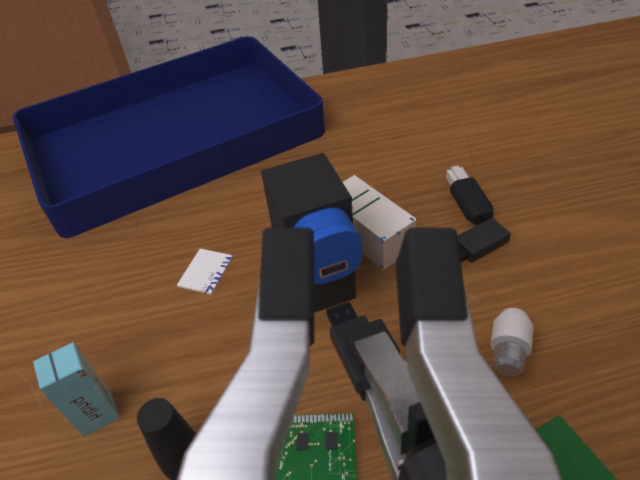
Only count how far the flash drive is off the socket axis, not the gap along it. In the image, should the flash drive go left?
No

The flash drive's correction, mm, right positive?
6.8 mm
